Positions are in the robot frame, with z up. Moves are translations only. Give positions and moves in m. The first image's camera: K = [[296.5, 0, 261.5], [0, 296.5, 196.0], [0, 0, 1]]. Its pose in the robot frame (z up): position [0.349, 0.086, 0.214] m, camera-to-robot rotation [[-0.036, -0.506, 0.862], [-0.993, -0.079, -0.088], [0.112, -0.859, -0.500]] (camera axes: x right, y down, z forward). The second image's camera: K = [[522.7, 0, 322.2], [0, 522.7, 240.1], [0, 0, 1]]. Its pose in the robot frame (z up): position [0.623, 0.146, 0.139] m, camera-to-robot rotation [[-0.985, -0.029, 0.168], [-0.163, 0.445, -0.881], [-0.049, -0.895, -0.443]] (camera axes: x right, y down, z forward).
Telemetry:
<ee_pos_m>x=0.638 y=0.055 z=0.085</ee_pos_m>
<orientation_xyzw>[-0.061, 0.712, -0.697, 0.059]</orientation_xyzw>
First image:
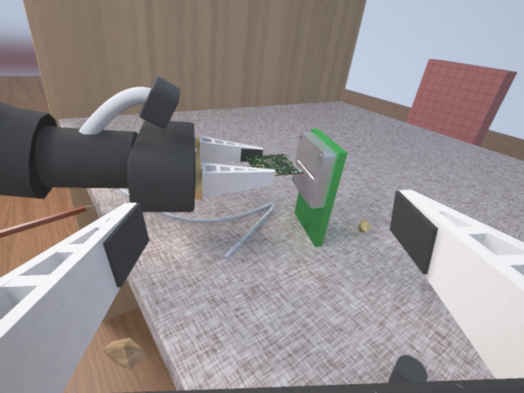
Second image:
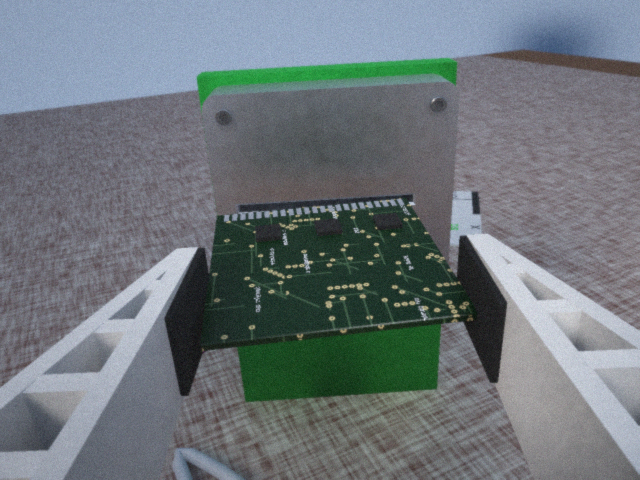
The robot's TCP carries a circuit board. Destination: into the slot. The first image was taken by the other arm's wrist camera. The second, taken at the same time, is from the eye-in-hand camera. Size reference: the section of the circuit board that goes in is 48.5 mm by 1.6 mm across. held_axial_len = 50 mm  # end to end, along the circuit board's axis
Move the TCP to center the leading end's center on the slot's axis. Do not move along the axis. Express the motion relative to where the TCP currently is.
x=-0.004 y=-0.001 z=-0.004

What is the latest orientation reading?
[-0.061, 0.712, -0.697, 0.059]

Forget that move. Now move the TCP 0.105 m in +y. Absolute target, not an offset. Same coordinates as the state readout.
x=0.638 y=0.160 z=0.085
